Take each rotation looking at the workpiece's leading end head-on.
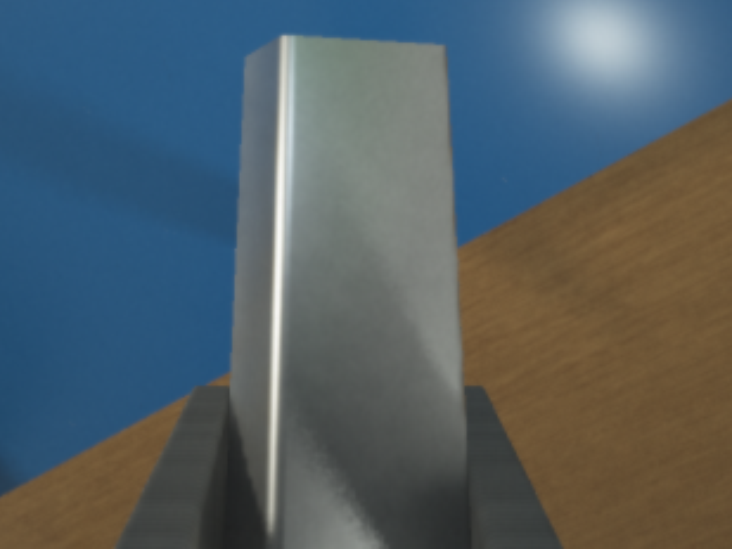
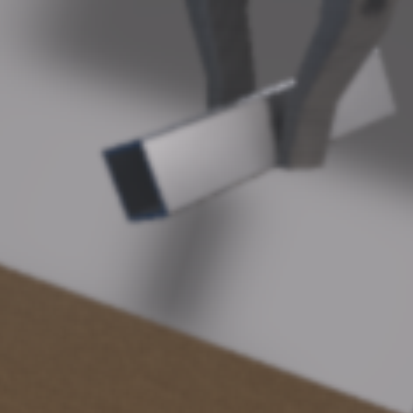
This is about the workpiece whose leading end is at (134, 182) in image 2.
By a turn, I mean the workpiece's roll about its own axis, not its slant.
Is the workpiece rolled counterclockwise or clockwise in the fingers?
counterclockwise
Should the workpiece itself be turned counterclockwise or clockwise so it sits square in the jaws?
clockwise
